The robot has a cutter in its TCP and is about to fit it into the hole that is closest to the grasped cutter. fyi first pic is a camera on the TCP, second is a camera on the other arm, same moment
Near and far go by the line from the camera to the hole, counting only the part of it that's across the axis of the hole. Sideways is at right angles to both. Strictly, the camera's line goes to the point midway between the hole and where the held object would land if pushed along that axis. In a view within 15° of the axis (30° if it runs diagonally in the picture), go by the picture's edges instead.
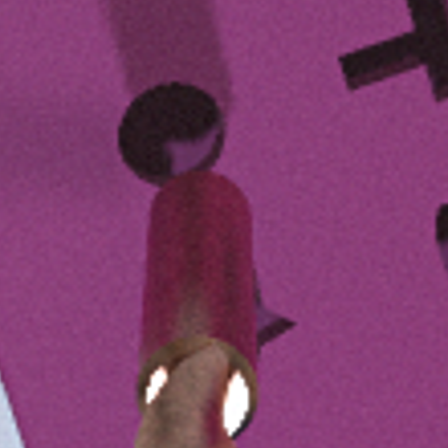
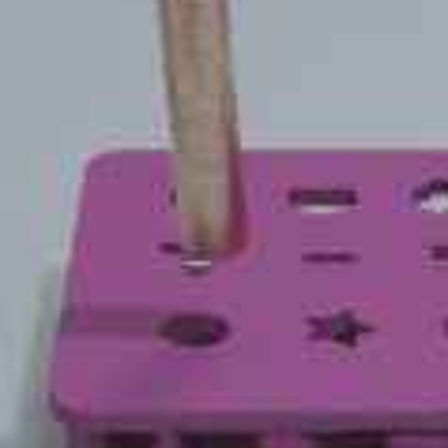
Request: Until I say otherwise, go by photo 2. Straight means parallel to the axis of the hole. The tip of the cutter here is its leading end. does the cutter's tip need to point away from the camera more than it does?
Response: no
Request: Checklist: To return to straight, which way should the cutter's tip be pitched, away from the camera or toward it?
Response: The tip should be pitched 11° toward the camera.
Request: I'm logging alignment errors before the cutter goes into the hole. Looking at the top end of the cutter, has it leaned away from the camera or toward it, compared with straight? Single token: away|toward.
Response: toward
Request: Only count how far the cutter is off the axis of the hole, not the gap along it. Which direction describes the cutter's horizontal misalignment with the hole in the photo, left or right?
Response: Right
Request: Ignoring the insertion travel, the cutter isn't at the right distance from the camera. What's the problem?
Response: It's too close to the camera.
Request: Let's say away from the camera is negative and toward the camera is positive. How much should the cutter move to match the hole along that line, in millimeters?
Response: -1 mm
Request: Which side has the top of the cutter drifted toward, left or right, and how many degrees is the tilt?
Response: Left, 4°
